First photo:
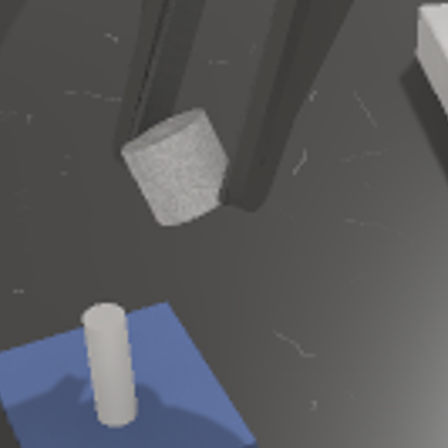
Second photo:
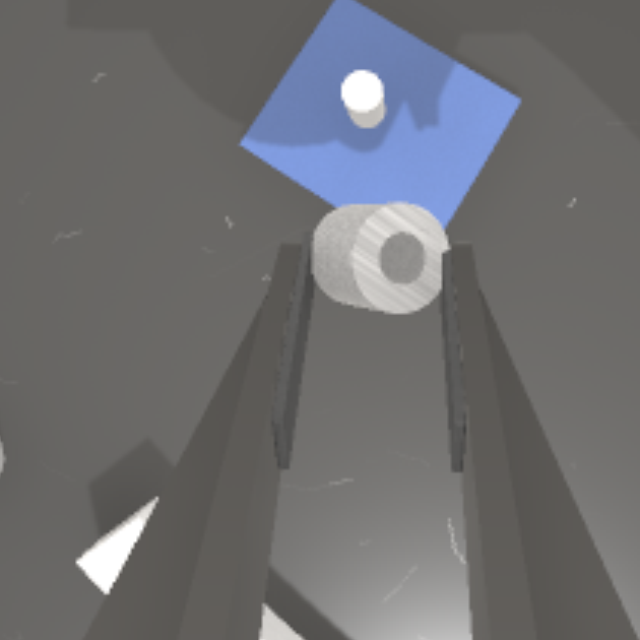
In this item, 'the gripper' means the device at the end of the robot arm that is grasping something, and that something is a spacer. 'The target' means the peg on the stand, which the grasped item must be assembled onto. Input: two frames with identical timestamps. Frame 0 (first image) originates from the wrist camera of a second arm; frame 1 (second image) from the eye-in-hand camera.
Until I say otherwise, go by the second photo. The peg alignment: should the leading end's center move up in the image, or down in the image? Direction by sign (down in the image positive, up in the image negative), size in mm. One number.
-27.0
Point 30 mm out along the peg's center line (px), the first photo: (82, 164)
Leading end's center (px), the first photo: (200, 203)

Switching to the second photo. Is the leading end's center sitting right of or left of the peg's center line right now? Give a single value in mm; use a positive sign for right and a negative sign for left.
-0.5

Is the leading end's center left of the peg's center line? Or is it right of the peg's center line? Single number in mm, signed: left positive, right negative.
0.5
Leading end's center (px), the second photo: (355, 254)
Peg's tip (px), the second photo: (362, 90)
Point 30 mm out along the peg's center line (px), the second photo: (351, 52)
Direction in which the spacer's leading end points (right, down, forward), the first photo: [0.42, 0.84, 0.35]

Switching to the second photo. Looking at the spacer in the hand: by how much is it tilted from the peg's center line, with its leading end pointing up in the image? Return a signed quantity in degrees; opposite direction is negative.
1
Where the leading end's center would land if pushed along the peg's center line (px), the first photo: (202, 234)
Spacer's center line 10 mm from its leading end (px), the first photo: (173, 153)
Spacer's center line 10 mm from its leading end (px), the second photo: (387, 257)

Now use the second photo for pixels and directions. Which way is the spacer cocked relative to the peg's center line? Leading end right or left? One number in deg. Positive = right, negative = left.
-30

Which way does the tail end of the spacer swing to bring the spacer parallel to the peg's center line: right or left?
Left
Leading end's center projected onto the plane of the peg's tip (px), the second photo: (357, 253)
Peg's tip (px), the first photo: (104, 316)

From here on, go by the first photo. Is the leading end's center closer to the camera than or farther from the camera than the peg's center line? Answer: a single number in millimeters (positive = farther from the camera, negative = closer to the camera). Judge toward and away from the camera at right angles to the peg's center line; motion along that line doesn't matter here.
20.1

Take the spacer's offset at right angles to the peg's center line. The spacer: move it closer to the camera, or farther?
Closer

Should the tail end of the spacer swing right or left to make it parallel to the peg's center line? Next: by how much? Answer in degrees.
22° right
